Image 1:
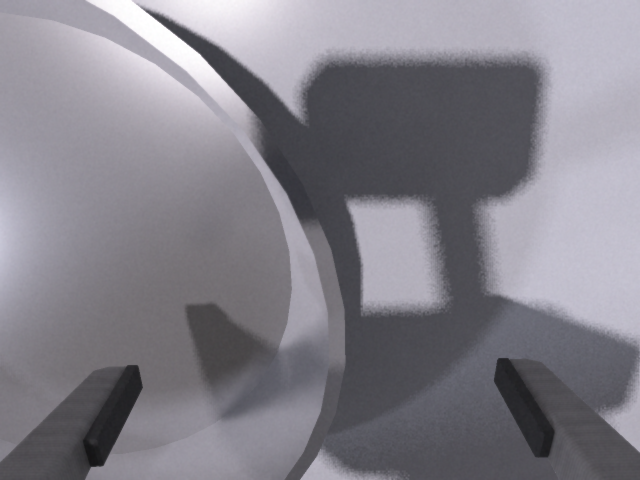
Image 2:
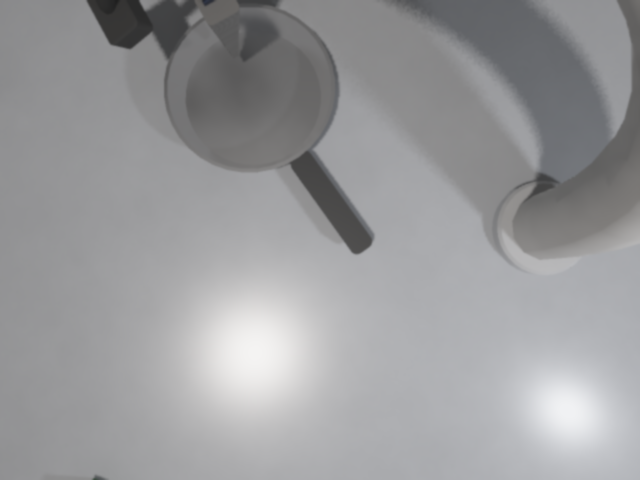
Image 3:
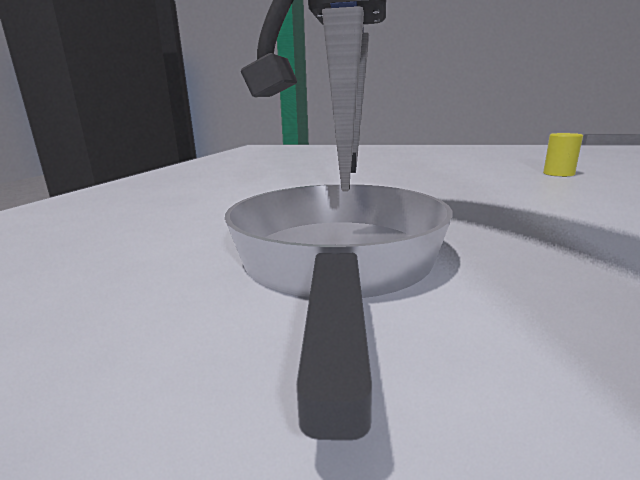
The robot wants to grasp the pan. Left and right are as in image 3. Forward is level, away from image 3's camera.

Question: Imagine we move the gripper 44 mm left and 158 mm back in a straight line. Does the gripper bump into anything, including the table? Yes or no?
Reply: No
